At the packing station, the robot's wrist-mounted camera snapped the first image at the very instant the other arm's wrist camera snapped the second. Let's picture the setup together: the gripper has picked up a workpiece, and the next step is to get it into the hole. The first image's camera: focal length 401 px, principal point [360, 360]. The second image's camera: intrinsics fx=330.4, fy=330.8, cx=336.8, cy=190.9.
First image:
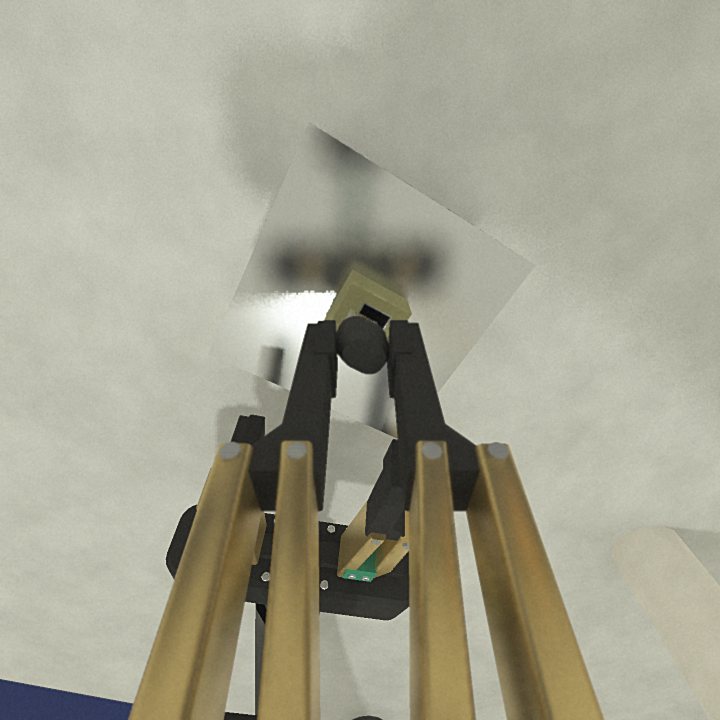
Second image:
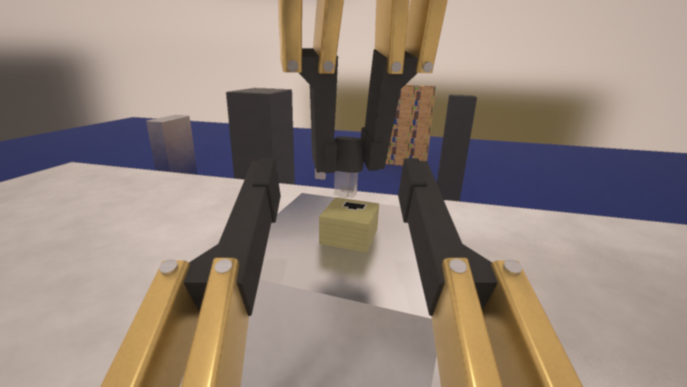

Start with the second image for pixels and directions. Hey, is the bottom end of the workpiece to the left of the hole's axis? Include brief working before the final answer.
Tip at [345, 194], hole at [354, 205]
Gap along the axis ≈ 6.7 mm
Pushed straight in, it lands at [345, 205]
Its miss has a component of 9.4 px to the left
Scale that way ≈ 1.72 px/mm
Offset = 9.4 / 1.72 = 5.5 mm
Answer: Yes
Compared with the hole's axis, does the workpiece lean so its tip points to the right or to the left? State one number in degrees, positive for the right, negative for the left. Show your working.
Tip at [345, 194]
30 mm back along its center line: [348, 142]
If it were straight, that would be at [347, 143]
The difference has a component of 0.9 px to the right
At about 1.84 px/mm, that's 0.9 / 1.84 = 0.5 mm
Its rear end leans asin(0.5 / 30) = 1° that way, so its tip points to the left
Answer: -1
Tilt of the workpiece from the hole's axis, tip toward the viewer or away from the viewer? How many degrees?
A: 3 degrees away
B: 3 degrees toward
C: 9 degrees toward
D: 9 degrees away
B
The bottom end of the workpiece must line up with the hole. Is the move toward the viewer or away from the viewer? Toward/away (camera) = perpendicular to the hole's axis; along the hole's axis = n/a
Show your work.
The second image: tip at [345, 194], hole at [354, 205]
The first image: tip at [359, 322], hole at [373, 317]
Let g be the gap along the axis, d the offset away from the second image's camera, and s the offset to the right in the second image
s ≈ -5.5 mm
In the second image it looks 5.8 mm out along the axis: 0.92 g + 0.4 d + 0.01 s = 5.8
In the first image it looks 1.4 mm out along the axis: 0.38 g - 0.86 d + 0.34 s = 1.4
Solving: g = 6.7 mm, d = -0.8 mm
Answer: Away
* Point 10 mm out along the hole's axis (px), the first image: [374, 327]
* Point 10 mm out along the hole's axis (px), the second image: [355, 189]
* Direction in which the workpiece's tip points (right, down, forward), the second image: [-0.04, 0.95, 0.31]
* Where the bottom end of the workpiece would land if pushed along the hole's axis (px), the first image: [359, 316]
